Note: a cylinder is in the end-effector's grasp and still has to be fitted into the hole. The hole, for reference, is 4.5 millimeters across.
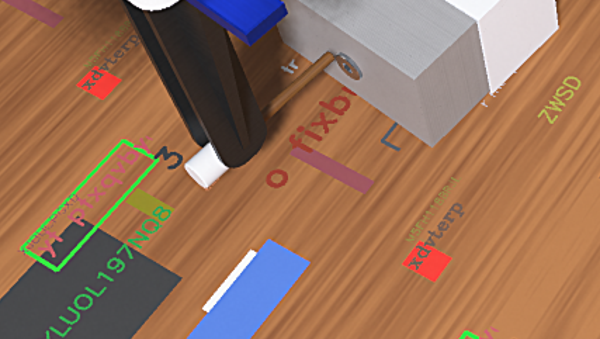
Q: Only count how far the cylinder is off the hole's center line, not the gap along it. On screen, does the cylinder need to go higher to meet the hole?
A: No

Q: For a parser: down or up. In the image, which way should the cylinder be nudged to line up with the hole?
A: down

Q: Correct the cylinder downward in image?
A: Yes
